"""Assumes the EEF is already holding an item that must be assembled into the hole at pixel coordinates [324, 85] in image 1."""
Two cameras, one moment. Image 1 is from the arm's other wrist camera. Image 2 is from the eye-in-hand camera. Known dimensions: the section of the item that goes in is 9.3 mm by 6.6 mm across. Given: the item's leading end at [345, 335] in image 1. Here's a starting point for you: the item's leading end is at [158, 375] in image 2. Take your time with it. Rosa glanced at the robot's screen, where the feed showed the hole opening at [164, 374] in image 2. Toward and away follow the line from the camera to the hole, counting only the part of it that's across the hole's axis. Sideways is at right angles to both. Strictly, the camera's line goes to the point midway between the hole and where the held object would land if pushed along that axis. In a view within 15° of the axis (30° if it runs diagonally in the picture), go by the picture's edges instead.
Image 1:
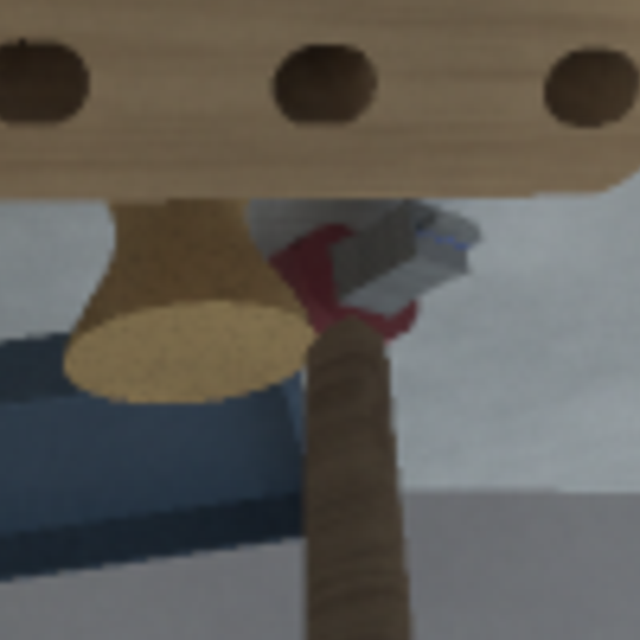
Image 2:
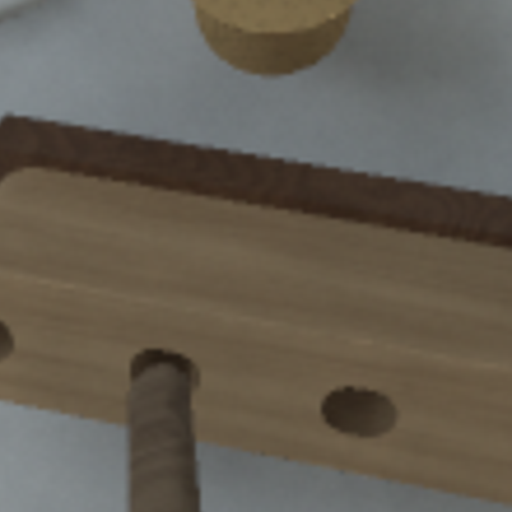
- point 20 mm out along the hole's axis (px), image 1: [364, 142]
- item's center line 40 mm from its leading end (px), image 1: [356, 590]
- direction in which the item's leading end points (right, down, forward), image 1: [0.00, -0.42, 0.91]
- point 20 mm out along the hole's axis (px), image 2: [143, 445]
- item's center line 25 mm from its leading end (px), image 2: [163, 479]
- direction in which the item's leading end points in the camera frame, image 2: [0.00, -0.42, 0.91]
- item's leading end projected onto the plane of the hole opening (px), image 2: [187, 284]
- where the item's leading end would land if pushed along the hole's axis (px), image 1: [296, 236]
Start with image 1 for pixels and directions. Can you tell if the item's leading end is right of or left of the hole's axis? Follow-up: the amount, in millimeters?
left, 13 mm
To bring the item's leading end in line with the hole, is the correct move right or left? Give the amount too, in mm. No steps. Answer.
right, 13 mm
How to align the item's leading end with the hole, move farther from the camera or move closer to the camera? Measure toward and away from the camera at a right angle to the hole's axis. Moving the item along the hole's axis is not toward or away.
closer
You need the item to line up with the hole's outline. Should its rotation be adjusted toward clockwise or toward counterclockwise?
It should be adjusted toward clockwise.
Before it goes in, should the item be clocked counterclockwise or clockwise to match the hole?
clockwise
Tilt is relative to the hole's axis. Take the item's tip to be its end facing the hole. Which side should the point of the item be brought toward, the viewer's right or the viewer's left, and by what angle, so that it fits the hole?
The viewer's left, 12.8°
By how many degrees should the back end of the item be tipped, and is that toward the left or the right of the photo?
12.8°, toward the right.
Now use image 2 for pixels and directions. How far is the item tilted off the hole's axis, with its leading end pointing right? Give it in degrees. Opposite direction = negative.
-10.7
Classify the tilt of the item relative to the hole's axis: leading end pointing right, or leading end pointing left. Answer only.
left
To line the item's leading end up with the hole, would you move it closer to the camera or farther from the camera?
farther
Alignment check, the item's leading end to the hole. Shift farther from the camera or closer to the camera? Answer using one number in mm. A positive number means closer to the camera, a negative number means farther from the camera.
-20
